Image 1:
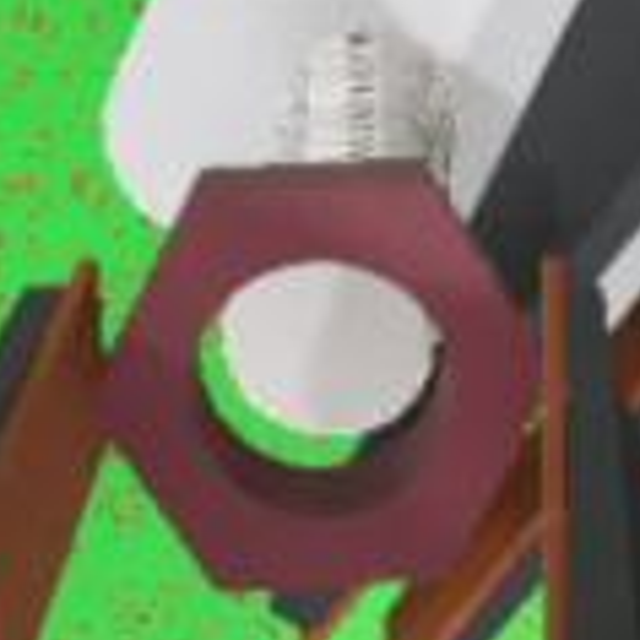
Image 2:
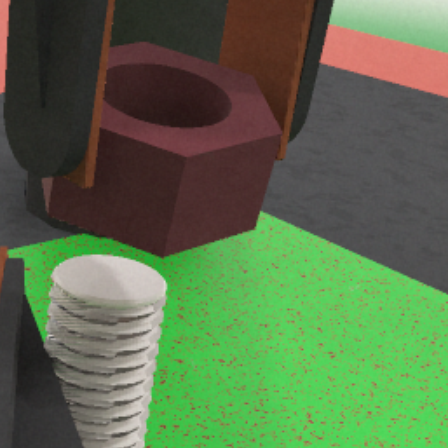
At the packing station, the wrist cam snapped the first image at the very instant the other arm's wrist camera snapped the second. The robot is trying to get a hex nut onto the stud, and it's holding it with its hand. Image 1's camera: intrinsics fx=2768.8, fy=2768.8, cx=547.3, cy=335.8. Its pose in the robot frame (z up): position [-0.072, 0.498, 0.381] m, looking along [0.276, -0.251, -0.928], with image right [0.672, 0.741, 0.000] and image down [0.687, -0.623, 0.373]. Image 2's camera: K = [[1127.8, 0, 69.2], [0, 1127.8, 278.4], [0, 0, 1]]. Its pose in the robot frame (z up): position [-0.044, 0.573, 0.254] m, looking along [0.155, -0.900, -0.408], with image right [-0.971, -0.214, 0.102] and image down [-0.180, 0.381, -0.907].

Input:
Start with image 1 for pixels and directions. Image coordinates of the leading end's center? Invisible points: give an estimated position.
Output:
(322, 348)
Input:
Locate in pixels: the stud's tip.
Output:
(327, 341)
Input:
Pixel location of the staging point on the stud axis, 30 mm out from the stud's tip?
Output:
(292, 519)
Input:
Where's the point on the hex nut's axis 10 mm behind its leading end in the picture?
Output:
(321, 379)
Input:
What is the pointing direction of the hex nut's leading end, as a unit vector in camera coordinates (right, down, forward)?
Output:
[-0.08, -0.20, 0.98]
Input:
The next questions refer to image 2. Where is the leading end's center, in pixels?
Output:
(142, 191)
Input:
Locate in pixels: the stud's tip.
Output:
(110, 276)
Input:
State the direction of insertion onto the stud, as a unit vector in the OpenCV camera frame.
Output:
[-0.10, 0.91, 0.41]
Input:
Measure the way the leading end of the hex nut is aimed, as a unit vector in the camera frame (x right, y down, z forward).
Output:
[-0.15, 0.81, 0.58]
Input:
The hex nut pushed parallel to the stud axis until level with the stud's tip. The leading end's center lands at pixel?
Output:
(129, 292)
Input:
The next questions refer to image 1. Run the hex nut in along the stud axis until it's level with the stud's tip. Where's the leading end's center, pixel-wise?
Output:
(337, 275)
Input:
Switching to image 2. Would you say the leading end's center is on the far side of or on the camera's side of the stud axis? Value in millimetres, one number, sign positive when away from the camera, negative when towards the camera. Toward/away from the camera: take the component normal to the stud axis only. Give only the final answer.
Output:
-4.4
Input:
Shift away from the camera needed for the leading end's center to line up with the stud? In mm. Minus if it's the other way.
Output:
4.4
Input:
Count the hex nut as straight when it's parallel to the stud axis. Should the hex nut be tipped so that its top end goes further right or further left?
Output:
left
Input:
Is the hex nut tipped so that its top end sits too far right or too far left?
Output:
right
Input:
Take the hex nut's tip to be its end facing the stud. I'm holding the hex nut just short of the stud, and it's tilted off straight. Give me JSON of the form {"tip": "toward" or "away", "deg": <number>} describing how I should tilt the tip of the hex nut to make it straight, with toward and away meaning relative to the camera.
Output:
{"tip": "toward", "deg": 11}
